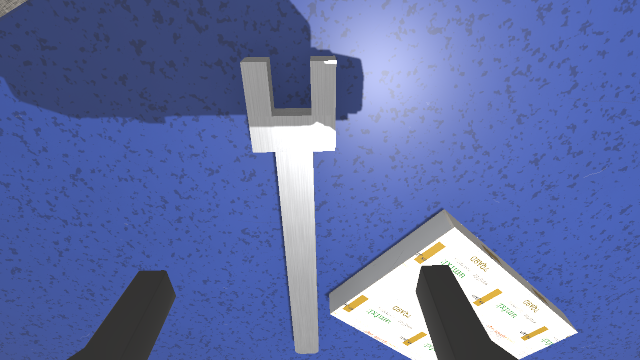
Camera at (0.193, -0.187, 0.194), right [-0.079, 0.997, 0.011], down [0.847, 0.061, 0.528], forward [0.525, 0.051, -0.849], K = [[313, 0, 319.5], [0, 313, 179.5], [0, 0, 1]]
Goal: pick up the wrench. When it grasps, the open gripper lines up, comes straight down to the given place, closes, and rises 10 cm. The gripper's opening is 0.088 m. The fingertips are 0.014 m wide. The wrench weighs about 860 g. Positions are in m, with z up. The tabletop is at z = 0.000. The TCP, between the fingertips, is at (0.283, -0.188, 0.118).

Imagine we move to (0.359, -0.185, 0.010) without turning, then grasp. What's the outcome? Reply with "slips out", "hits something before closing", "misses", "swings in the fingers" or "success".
success

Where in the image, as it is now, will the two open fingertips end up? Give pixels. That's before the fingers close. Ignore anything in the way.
(245, 237) and (358, 235)

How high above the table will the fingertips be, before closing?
0.010 m

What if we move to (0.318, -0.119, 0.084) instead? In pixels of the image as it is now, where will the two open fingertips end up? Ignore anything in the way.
(344, 282) and (513, 279)

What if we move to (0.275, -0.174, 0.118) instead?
(209, 269) and (463, 264)
